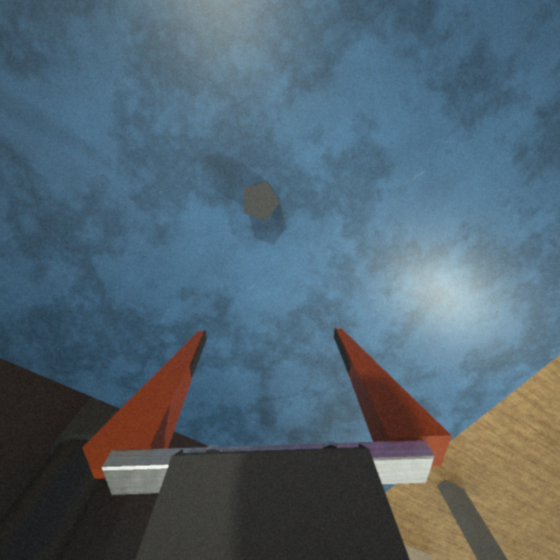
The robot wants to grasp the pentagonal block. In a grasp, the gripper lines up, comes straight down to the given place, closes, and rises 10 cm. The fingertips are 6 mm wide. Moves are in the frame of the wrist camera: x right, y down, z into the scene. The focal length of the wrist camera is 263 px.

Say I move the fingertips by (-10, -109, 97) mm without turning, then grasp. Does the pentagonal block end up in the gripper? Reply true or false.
true

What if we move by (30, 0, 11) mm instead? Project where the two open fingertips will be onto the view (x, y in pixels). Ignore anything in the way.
(260, 330) and (378, 328)

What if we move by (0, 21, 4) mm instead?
(208, 369) and (332, 366)

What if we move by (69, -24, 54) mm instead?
(314, 289) and (407, 288)

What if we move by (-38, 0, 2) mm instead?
(142, 334) and (270, 332)

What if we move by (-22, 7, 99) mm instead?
(212, 320) and (289, 319)

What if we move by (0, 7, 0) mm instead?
(205, 347) and (333, 344)

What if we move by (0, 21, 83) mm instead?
(232, 338) and (315, 336)

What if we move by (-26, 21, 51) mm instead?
(191, 348) and (287, 346)
